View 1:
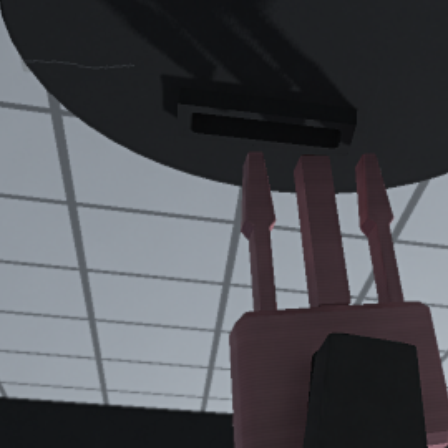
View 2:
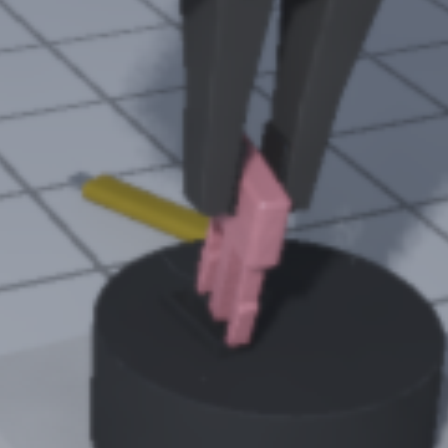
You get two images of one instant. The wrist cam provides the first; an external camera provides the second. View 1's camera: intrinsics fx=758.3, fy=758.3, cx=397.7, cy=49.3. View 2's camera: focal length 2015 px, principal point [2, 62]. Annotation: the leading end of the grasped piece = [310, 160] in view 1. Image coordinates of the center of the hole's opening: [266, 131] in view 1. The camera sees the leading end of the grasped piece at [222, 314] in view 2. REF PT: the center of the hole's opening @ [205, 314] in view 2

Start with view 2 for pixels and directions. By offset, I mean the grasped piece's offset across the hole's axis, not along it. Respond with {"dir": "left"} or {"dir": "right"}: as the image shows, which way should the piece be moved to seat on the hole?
{"dir": "left"}
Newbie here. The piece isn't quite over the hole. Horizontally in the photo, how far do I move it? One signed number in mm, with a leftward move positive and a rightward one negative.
+3.3 mm
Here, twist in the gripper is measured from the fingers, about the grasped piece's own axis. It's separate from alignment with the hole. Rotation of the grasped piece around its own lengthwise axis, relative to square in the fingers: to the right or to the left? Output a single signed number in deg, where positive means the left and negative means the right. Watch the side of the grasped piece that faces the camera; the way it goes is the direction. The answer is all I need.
-1.1
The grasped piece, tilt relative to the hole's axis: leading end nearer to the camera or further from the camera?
Further
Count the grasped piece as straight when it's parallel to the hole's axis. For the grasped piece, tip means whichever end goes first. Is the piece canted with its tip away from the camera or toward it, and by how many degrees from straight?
Tip away from the camera, 9.6°
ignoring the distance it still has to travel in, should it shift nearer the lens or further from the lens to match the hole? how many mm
further from the lens, 5.5 mm
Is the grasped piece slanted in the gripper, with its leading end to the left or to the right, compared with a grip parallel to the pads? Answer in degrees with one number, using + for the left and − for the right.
-3.8
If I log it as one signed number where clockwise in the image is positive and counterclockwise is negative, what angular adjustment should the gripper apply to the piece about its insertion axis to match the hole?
-7.9°
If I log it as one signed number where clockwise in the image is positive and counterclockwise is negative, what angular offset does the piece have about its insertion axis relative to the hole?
7.9°
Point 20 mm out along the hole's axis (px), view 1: [246, 270]
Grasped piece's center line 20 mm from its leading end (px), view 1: [330, 306]
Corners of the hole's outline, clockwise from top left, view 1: [189, 111], [343, 129], [338, 149], [189, 132]
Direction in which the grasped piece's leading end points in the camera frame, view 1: [-0.19, -0.78, 0.60]
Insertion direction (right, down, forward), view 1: [0.01, -0.77, 0.64]
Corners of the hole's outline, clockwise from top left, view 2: [169, 293], [190, 288], [242, 336], [221, 342]
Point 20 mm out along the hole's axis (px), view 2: [210, 226]
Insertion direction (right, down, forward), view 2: [-0.01, 0.91, 0.40]
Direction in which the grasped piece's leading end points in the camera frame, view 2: [-0.09, 0.82, 0.56]
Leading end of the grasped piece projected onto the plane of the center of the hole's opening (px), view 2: [221, 330]
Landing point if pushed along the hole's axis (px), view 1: [313, 137]
